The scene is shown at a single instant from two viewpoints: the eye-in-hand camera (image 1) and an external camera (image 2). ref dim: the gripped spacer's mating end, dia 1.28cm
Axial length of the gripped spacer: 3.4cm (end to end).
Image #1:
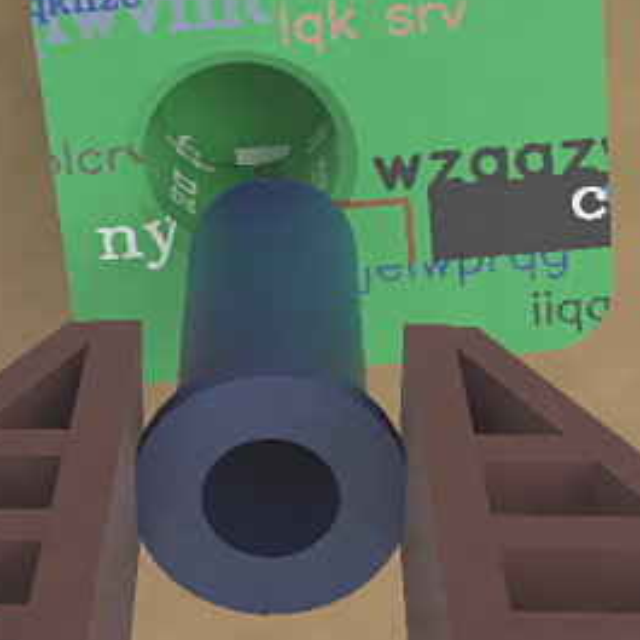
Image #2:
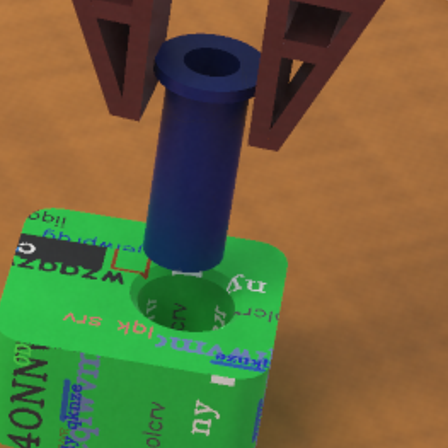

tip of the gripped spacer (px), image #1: [273, 254]
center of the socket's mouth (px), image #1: [241, 162]
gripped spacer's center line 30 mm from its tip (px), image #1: [270, 464]
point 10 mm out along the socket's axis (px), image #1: [238, 213]
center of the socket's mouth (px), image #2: [187, 296]
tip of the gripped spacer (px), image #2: [183, 249]
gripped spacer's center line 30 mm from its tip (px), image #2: [208, 84]
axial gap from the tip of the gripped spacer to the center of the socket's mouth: 4.6 mm
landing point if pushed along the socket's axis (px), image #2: [179, 273]
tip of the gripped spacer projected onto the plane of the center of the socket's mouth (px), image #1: [273, 230]
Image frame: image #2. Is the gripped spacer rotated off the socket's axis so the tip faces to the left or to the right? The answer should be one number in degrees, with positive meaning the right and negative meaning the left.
-0.3
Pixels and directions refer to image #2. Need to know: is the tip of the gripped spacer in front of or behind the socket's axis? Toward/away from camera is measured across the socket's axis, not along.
behind
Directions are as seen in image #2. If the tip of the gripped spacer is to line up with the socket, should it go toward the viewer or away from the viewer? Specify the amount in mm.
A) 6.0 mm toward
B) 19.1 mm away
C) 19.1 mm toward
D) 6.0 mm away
A
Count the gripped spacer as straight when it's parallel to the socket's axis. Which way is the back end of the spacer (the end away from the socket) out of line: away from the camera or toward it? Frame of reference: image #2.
Away from the camera
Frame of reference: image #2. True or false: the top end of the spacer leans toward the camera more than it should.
False
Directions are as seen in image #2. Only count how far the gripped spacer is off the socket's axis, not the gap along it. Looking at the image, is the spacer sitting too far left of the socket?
Yes
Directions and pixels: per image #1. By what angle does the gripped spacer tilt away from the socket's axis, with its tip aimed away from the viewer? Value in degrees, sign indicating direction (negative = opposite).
-2.1
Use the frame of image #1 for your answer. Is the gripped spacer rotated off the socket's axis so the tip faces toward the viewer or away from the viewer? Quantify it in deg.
toward, 2.1°
